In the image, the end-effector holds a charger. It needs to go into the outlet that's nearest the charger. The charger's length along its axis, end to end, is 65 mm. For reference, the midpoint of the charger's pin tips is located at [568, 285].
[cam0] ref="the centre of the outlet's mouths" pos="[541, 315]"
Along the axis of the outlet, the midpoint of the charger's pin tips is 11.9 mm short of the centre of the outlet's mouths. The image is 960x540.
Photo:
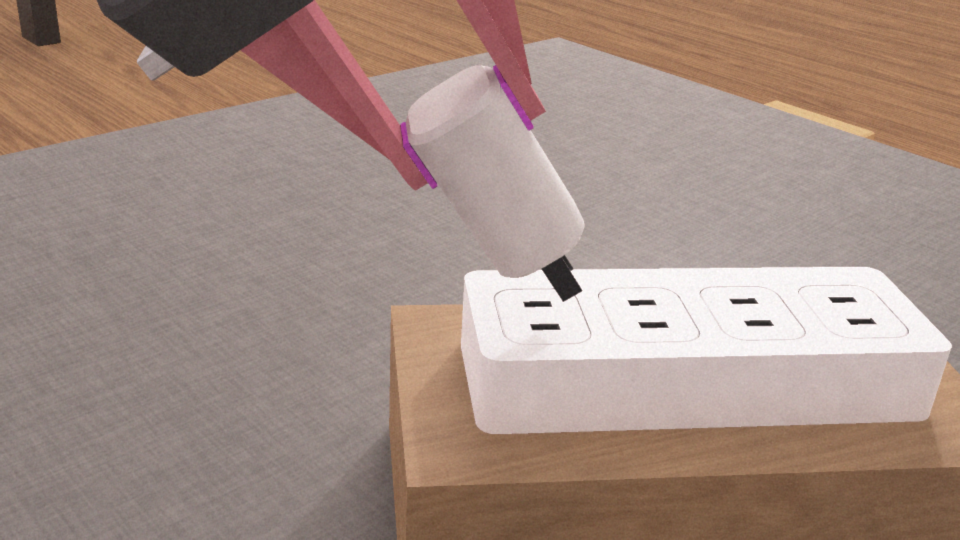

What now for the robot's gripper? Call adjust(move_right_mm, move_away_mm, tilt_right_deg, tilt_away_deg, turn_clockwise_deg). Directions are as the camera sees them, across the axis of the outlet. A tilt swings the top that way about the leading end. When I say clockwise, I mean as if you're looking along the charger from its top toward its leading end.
adjust(-6.7, 2.1, 33, 8, 0)
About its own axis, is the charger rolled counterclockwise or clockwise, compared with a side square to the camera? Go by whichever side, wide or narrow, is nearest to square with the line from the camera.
Clockwise
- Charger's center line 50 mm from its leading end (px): [477, 144]
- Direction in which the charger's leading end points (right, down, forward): [0.51, 0.73, 0.45]
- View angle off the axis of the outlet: 59.5 deg
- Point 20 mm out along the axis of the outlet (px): [547, 253]
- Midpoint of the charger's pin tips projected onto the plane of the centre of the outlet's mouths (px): [564, 321]
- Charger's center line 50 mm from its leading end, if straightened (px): [587, 115]
